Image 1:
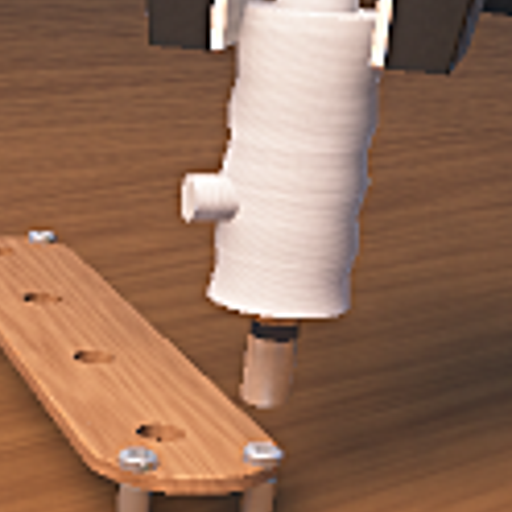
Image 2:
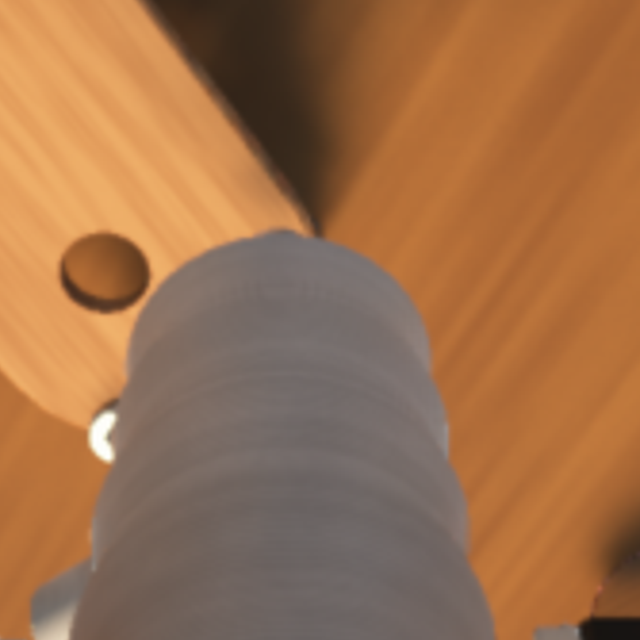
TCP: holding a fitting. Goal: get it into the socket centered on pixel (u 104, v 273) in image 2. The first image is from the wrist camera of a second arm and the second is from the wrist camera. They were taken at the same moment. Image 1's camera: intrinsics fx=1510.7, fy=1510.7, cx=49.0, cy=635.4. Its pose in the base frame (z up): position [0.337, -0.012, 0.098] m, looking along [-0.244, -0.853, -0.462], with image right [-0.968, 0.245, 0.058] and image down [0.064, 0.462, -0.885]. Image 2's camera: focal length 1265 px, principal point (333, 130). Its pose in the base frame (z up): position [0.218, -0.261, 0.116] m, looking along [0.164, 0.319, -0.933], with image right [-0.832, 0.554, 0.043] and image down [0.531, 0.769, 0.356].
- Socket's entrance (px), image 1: (161, 432)
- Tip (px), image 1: (265, 399)
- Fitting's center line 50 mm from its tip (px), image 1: (310, 60)
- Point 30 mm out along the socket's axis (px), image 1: (179, 242)
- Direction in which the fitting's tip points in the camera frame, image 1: [-0.06, 0.88, 0.46]
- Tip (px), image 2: (277, 267)
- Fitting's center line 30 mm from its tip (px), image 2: (281, 498)
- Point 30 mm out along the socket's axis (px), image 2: (47, 486)
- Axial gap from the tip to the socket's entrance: 6.9 mm
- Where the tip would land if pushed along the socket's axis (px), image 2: (277, 231)
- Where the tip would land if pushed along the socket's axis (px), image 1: (259, 441)
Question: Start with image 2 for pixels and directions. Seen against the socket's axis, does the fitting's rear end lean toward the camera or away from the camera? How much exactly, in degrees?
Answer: 0 degrees
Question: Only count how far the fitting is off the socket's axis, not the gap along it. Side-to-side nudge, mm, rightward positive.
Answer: -14.3 mm
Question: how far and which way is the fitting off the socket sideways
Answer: 14.3 mm right
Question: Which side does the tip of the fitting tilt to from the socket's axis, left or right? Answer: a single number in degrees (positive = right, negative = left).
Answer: 0
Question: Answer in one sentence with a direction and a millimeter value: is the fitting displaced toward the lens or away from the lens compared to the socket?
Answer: It is displaced 6.2 mm toward the lens.
